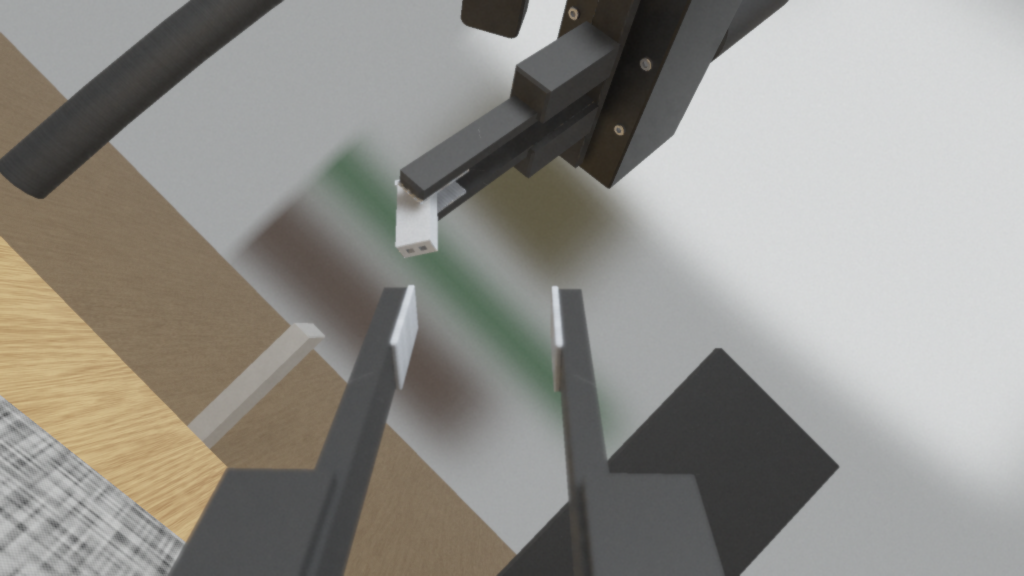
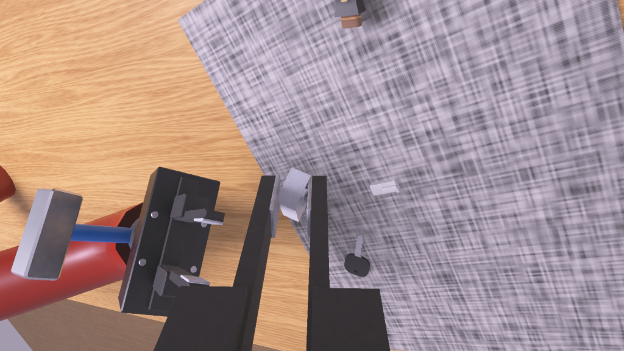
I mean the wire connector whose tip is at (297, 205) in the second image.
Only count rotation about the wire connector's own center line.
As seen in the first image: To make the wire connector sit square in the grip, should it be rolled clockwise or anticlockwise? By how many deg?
24 degrees clockwise
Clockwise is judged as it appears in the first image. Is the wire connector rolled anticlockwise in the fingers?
yes
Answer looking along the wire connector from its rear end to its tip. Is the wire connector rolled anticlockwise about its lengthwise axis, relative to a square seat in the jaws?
no
